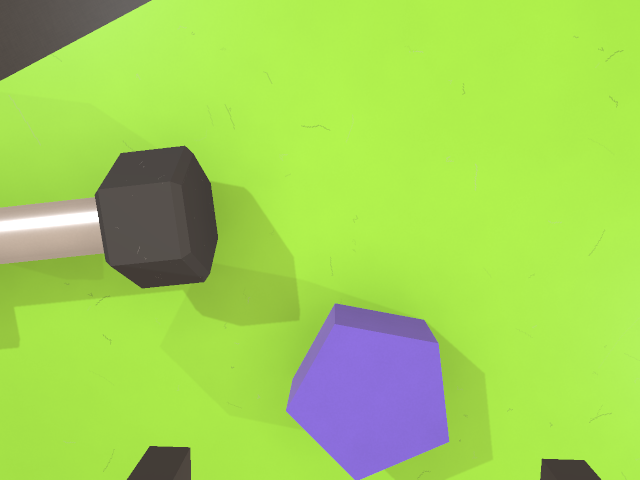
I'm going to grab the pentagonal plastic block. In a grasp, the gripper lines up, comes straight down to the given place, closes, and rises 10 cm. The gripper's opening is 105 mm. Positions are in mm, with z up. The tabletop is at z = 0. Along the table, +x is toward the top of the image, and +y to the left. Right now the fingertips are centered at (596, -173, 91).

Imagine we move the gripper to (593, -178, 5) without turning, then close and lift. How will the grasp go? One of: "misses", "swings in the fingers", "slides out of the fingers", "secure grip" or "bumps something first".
secure grip

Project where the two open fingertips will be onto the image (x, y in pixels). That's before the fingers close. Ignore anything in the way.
(254, 372) and (476, 378)

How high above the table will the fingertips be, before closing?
5 mm

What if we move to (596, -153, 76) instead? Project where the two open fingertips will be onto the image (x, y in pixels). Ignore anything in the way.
(144, 447) and (458, 457)
